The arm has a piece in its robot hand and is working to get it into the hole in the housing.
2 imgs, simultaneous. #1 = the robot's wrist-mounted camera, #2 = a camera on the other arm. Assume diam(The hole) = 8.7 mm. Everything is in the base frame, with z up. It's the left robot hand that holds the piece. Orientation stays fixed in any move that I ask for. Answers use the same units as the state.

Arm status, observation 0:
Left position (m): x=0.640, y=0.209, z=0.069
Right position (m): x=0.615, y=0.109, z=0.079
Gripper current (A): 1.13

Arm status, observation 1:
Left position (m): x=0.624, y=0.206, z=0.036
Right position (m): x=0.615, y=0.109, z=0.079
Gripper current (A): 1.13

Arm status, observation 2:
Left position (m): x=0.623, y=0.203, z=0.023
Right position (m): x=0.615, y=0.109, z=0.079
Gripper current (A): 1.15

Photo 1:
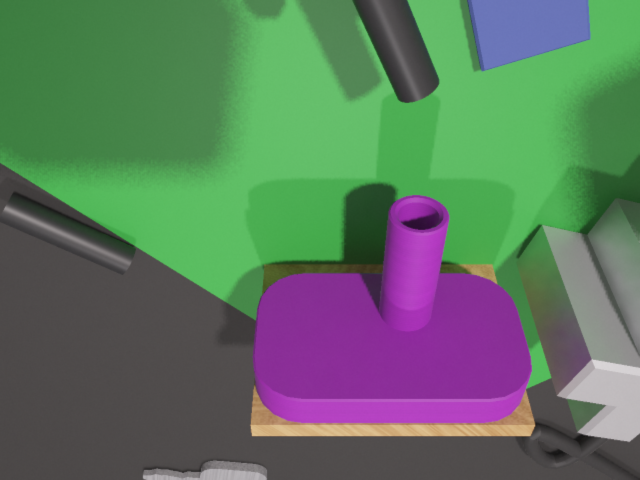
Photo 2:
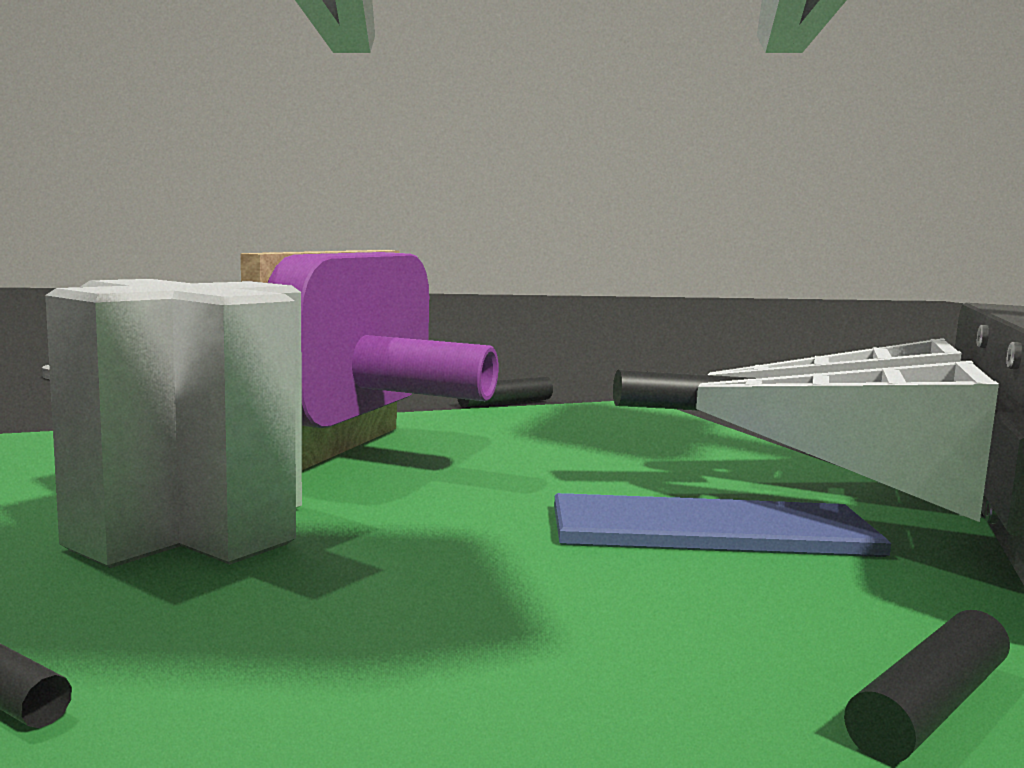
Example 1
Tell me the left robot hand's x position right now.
0.623 m
